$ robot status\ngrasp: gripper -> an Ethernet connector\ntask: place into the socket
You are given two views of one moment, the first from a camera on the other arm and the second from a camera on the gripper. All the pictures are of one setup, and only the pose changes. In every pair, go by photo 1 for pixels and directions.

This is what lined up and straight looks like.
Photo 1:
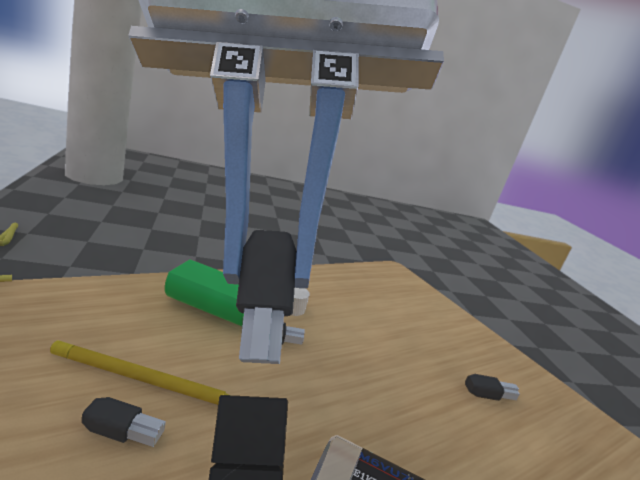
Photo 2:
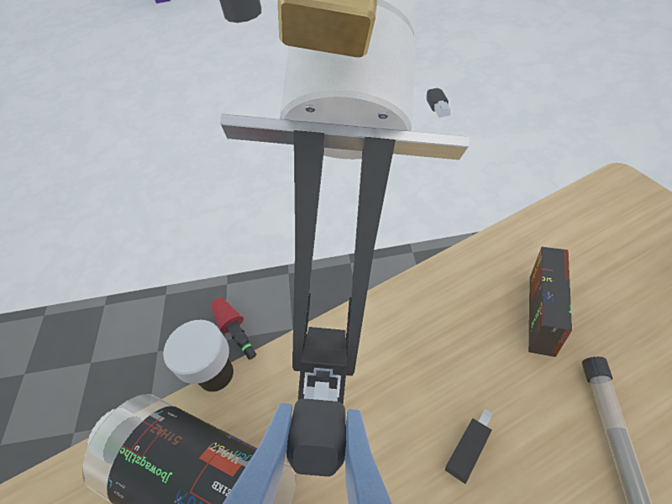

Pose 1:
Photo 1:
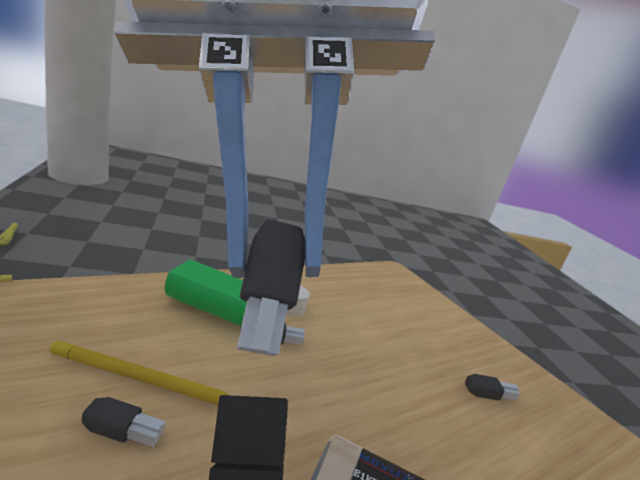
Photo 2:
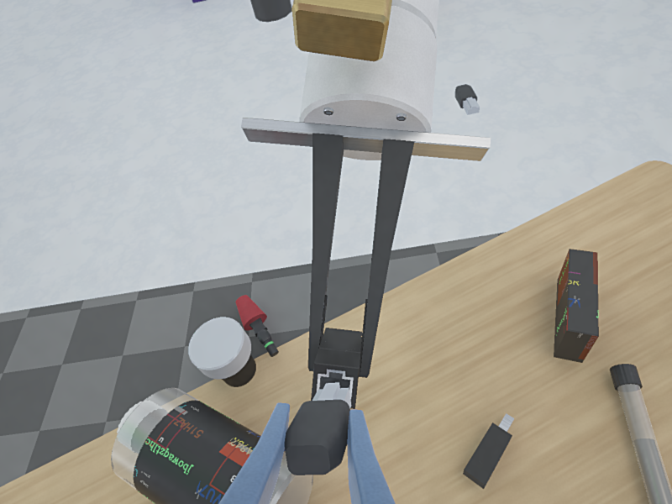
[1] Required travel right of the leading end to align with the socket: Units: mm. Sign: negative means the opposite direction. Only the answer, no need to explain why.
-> 1
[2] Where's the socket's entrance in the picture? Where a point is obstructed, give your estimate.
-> (256, 397)
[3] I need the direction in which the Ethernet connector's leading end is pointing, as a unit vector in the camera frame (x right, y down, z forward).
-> [-0.15, 0.91, -0.39]

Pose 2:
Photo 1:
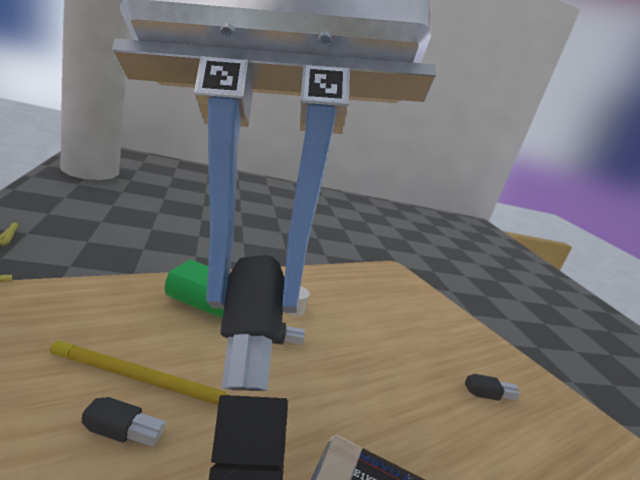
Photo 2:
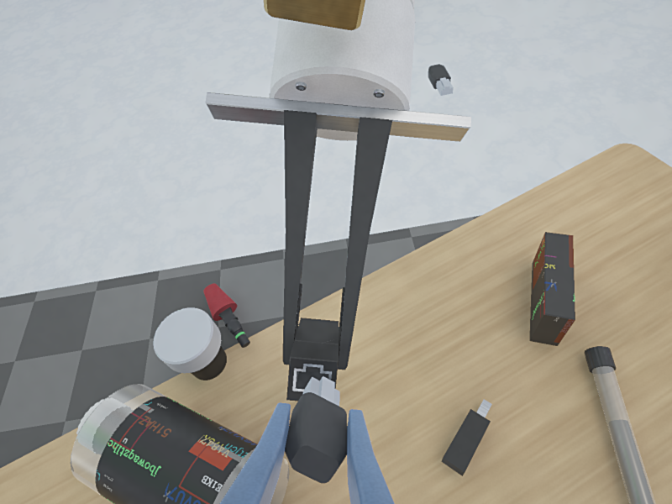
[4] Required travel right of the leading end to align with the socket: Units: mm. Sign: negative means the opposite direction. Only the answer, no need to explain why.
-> 4
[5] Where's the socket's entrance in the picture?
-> (256, 397)
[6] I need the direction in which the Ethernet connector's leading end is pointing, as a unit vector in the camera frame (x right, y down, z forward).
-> [-0.05, 0.91, -0.42]

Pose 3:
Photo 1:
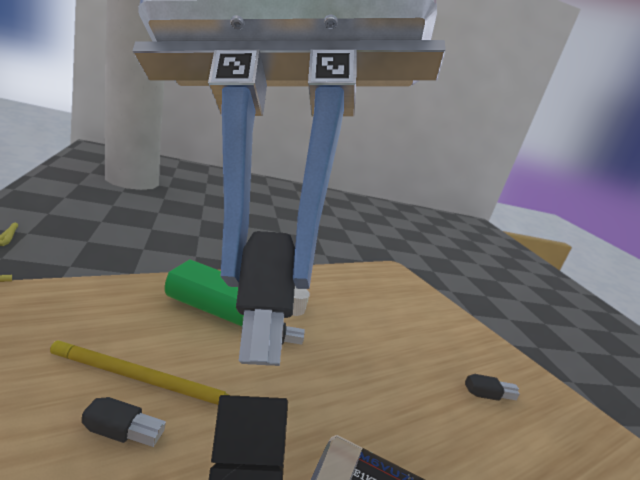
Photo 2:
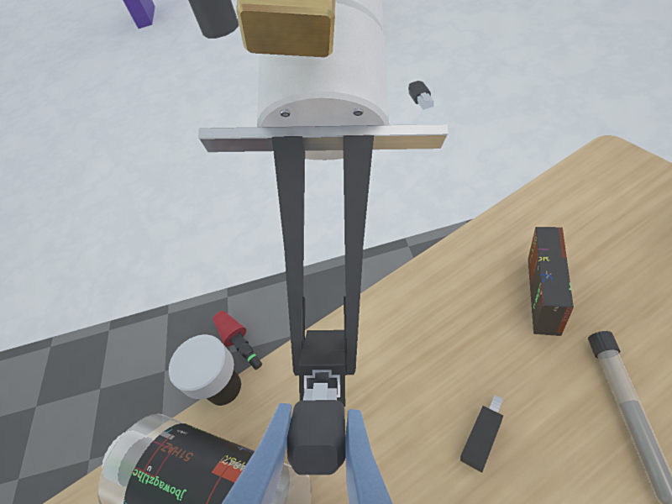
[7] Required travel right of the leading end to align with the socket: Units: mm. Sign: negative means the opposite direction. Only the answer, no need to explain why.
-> 0
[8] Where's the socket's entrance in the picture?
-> (256, 397)
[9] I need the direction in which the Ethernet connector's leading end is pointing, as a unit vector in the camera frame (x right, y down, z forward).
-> [-0.05, 0.92, -0.38]
